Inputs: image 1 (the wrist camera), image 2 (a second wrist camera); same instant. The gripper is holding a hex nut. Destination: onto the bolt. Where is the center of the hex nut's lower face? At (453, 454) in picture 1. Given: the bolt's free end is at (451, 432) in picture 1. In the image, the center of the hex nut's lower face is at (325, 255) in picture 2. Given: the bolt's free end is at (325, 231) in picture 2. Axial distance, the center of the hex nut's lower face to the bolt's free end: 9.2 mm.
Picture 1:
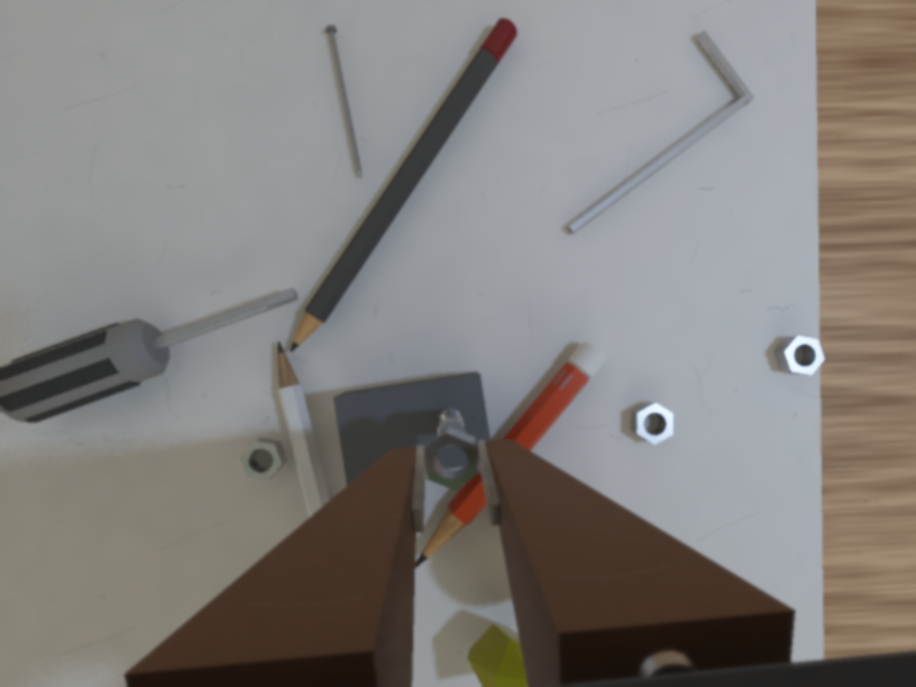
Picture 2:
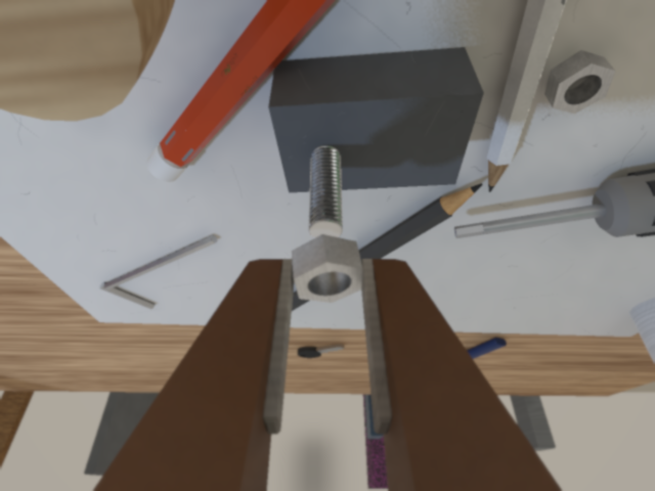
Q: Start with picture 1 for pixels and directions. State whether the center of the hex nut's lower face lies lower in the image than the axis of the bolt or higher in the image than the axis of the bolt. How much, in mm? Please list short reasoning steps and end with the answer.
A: Leading end at (453, 454), bolt at (451, 432)
Gap along the axis ≈ 9.2 mm
Pushed straight on, it lands at (452, 447)
Its miss has a component of 14.4 px down in the image
Scale that way ≈ 3.59 px/mm
Offset = 14.4 / 3.59 = 4.0 mm
So: 4.0 mm lower

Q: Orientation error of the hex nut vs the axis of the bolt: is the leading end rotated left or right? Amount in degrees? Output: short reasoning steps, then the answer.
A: Leading end at (453, 454)
10 mm back along its center line: (449, 465)
If it were straight, that would be at (454, 462)
The difference has a component of 4.9 px left
At about 4.14 px/mm, that's 4.9 / 4.14 = 1.2 mm
Its rear end leans asin(1.2 / 10) = 7° that way, so its leading end points right
So: 7° right

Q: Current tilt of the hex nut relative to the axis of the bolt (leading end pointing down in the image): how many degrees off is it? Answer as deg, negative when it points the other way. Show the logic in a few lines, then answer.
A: Leading end at (453, 454)
10 mm back along its center line: (449, 465)
If it were straight, that would be at (454, 462)
The difference has a component of 2.9 px down in the image
At about 4.15 px/mm, that's 2.9 / 4.15 = 0.7 mm
Its rear end leans asin(0.7 / 10) = 4° that way, so its leading end points up in the image
So: -4
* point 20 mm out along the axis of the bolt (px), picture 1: (452, 446)
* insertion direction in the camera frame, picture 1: [-0.03, 0.01, 1.00]
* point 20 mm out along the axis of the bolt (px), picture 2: (325, 313)
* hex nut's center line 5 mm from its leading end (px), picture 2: (328, 276)
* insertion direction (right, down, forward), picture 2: [0.00, -0.83, 0.56]
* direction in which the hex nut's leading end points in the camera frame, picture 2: [-0.12, -0.78, 0.61]
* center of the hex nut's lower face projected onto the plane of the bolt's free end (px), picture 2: (325, 220)

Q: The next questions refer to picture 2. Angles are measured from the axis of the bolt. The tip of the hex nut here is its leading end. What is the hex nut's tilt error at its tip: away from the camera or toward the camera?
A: The tip is off by 4° away from the camera.

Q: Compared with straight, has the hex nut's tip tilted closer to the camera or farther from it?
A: Farther from the camera.

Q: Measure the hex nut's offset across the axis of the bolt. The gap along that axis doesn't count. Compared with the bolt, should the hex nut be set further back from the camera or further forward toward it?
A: Further back

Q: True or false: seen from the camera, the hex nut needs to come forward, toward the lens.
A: False
